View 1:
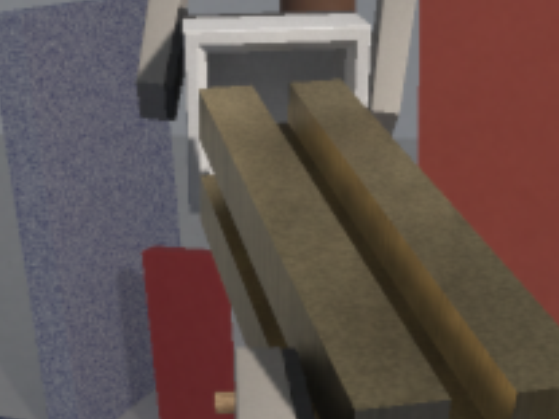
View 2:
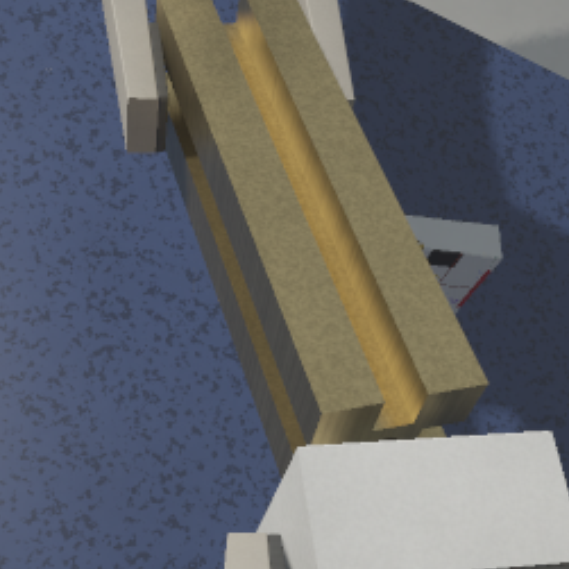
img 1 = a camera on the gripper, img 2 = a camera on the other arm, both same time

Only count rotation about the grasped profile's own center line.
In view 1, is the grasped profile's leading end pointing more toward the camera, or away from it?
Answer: away
